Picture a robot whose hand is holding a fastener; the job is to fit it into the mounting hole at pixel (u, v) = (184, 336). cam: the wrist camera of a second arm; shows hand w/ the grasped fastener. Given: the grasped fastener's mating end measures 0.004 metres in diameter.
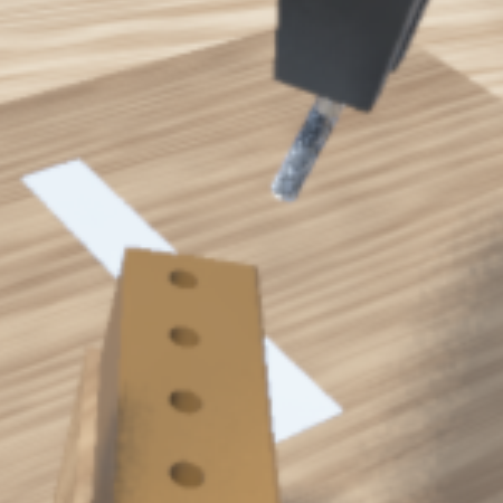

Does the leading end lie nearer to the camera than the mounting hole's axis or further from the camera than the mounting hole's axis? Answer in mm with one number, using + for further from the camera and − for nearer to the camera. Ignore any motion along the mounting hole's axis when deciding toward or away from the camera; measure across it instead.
-1.1
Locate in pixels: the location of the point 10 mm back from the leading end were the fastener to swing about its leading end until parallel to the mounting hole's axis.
(298, 131)
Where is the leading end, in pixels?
(283, 193)
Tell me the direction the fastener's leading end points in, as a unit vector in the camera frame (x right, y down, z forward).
[-0.39, 0.85, 0.35]
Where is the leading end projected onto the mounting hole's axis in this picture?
(223, 173)
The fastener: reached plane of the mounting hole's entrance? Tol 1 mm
no
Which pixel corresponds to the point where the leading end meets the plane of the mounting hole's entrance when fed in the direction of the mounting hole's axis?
(241, 357)
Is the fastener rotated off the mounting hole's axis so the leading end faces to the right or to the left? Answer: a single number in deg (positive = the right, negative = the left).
-11
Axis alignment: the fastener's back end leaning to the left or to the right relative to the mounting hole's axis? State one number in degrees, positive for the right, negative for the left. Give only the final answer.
11
